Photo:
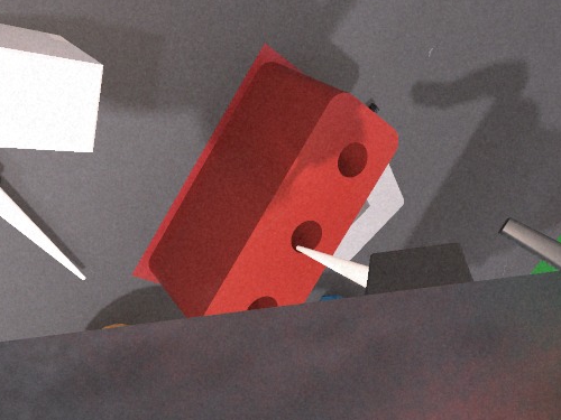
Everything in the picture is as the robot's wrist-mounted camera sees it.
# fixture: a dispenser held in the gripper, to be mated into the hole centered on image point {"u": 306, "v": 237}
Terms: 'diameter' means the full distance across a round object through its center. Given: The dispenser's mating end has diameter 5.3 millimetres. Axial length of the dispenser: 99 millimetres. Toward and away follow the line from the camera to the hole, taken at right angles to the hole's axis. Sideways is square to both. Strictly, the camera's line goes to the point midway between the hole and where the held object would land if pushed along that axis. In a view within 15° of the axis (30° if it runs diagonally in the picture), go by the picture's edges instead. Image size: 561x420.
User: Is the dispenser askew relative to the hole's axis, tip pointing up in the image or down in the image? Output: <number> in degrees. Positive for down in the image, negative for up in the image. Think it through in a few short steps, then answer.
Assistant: Tip at (298, 247)
20 mm back along its center line: (346, 268)
If it were straight, that would be at (345, 286)
The difference has a component of 15.2 px up in the image
At about 4.71 px/mm, that's 15.2 / 4.71 = 3.2 mm
Its rear end leans asin(3.2 / 20) = 9° that way, so its tip points down in the image
Answer: 9
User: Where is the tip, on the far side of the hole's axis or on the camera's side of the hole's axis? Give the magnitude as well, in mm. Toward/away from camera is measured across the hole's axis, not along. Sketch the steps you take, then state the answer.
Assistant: Tip at (298, 247), hole at (306, 237)
Gap along the axis ≈ 22.1 mm
Pushed straight in, it lands at (255, 212)
Its miss has a component of 55.2 px towards the camera
Scale that way ≈ 2.92 px/mm
Offset = 55.2 / 2.92 = 18.9 mm
Answer: camera's side, 18.9 mm
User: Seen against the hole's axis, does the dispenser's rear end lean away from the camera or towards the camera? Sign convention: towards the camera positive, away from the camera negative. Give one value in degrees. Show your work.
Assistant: Tip at (298, 247)
20 mm back along its center line: (346, 268)
If it were straight, that would be at (345, 286)
The difference has a component of 9.1 px towards the camera
At about 3.26 px/mm, that's 9.1 / 3.26 = 2.8 mm
Its rear end leans asin(2.8 / 20) = 8° that way, so its tip points away from the camera
Answer: 8
